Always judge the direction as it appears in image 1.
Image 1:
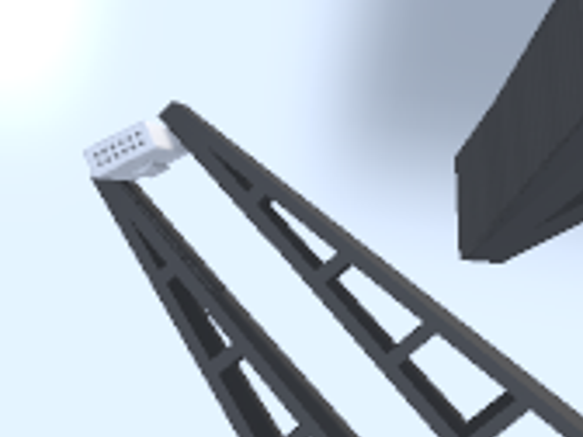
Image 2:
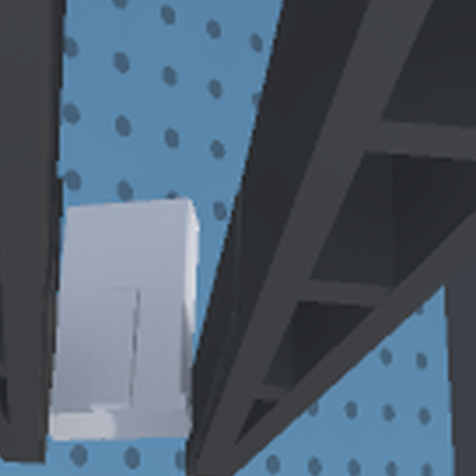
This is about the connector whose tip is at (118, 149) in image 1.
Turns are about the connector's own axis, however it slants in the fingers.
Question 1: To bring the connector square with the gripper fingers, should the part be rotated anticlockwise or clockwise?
Anticlockwise
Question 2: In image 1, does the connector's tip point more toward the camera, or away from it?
Toward
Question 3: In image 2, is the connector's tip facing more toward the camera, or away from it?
Away
